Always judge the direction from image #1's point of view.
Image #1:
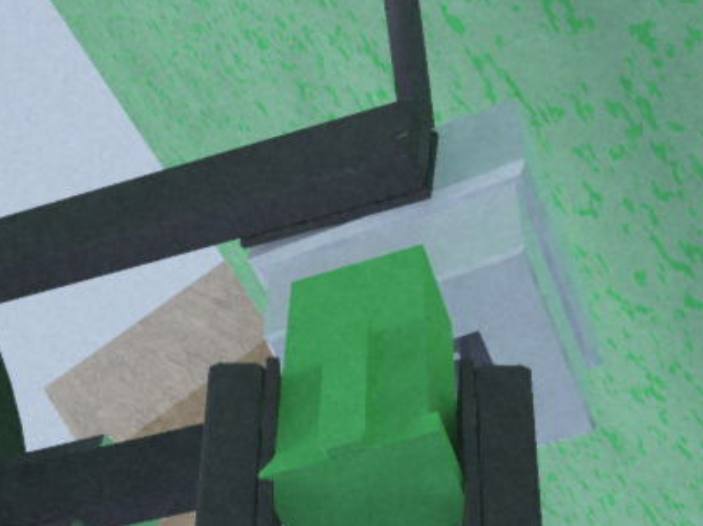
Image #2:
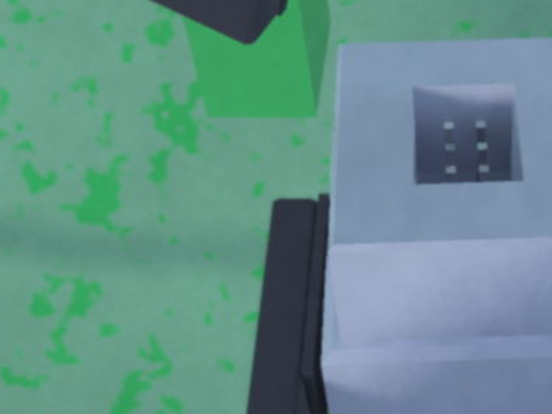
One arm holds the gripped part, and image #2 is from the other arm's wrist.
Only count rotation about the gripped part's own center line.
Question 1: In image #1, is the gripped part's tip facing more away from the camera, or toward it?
away

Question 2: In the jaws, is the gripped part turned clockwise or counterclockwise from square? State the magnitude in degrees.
19° counterclockwise
